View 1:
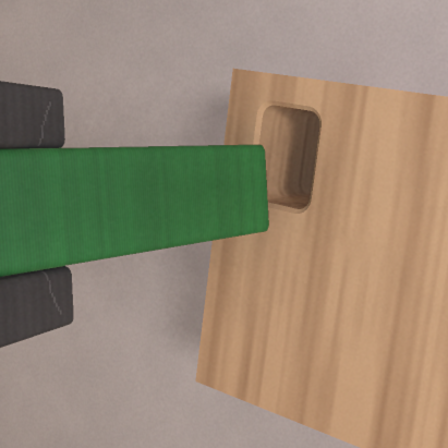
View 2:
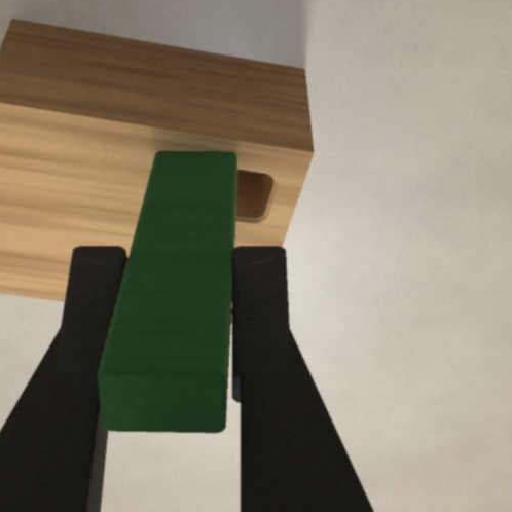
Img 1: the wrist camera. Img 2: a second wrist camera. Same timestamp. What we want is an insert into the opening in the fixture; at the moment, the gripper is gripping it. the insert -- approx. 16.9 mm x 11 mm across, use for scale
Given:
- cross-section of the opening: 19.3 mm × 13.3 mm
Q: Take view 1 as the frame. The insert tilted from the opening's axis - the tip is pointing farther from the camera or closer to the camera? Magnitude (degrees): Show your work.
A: Tip at [250, 187]
30 mm back along its center line: [96, 202]
If it were straight, that would be at [126, 198]
The difference has a component of 35.1 px farther from the camera
At about 4.72 px/mm, that's 35.1 / 4.72 = 7.4 mm
Its back end leans asin(7.4 / 30) = 14° that way, so its tip points closer to the camera
Final answer: Closer, 14°

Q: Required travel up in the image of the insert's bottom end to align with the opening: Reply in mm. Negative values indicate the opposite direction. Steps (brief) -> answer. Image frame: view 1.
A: Tip at [250, 187], opening at [283, 156]
Gap along the axis ≈ 1.5 mm
Pushed straight in, it lands at [255, 187]
Its miss has a component of 29.4 px down in the image
Scale that way ≈ 5.07 px/mm
Offset = 29.4 / 5.07 = 5.8 mm
Final answer: 5.8

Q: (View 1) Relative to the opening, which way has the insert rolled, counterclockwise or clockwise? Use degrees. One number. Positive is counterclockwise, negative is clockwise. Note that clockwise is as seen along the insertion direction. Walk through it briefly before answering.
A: Across its tip, its midline runs from [248, 148] to [253, 227]
Matched to the opening, that would run from [253, 148] to [248, 226]
So it's rolled about 11° counterclockwise
Final answer: 11

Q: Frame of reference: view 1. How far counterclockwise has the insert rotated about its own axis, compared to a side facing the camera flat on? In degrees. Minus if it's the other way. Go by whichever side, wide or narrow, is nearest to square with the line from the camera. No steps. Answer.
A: -4

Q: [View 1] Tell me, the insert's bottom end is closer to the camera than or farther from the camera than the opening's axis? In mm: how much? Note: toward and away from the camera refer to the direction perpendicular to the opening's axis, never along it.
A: Farther, 7.0 mm

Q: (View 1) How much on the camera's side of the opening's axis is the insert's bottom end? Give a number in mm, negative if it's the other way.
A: -7.0

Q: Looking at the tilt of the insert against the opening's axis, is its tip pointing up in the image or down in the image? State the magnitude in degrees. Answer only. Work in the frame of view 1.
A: Up, 1°
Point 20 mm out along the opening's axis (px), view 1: [213, 157]
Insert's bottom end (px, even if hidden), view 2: [196, 174]
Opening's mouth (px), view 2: [225, 193]
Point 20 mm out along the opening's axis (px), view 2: [224, 262]
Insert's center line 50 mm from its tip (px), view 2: [175, 318]
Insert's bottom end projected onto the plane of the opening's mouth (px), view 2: [196, 169]

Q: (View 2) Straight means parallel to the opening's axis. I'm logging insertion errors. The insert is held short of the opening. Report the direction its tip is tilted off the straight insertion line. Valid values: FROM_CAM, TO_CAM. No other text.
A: FROM_CAM

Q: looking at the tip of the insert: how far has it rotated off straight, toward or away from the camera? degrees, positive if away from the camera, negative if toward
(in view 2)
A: +14°
